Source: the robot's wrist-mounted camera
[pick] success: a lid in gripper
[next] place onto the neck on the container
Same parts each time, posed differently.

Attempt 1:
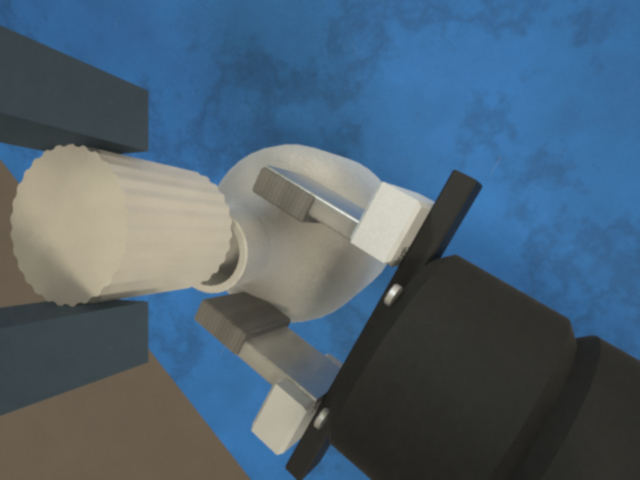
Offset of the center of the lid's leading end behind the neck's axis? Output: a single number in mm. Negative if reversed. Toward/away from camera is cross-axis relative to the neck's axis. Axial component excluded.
0.4

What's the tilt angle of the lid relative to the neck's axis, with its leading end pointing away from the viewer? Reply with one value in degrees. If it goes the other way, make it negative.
-1
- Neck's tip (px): (207, 250)

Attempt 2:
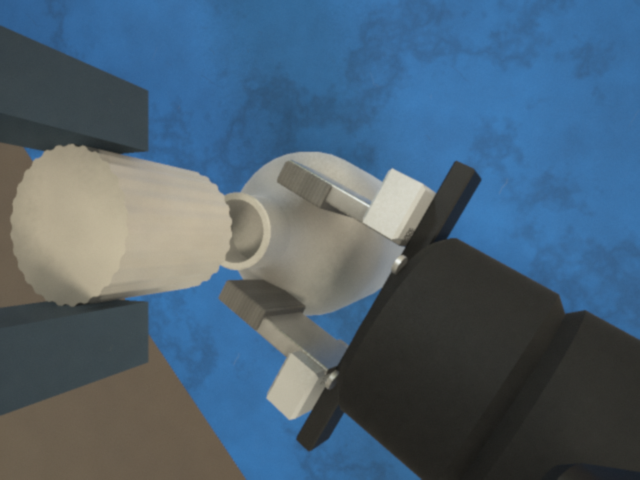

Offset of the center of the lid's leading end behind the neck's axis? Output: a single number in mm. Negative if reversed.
0.0

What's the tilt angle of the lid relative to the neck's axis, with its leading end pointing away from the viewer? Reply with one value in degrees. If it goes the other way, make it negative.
0
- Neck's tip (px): (235, 231)

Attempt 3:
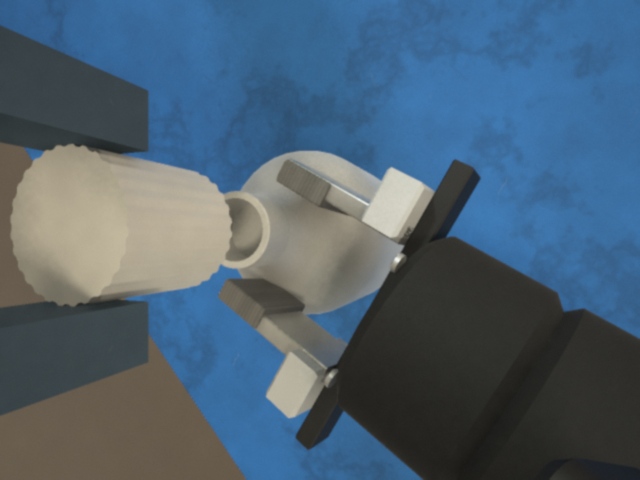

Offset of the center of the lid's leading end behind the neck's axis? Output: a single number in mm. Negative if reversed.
-0.2

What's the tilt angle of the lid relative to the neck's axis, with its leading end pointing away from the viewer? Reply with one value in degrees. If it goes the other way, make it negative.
0
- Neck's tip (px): (234, 229)

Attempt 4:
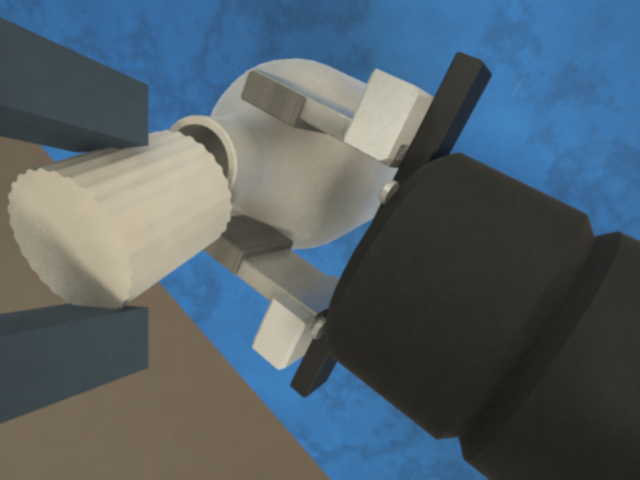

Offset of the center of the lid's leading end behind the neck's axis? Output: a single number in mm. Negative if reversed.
0.9

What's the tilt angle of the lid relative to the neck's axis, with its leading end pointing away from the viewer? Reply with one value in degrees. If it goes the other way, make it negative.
-2
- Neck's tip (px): (196, 163)

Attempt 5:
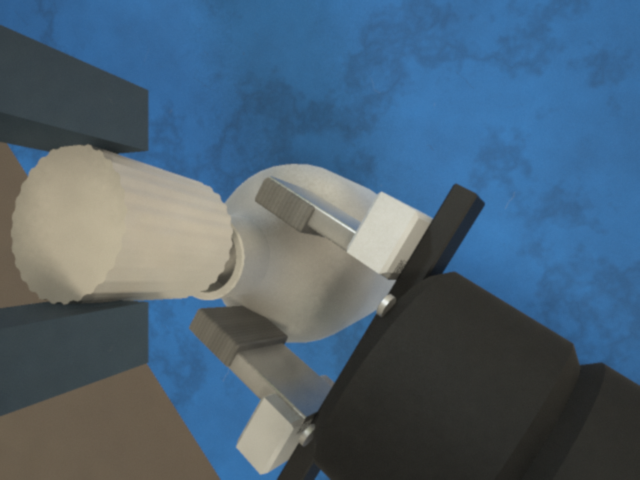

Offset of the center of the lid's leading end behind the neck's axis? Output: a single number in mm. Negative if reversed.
0.0

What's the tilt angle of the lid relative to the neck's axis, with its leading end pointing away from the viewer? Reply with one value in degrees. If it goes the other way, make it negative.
0
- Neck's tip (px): (205, 256)
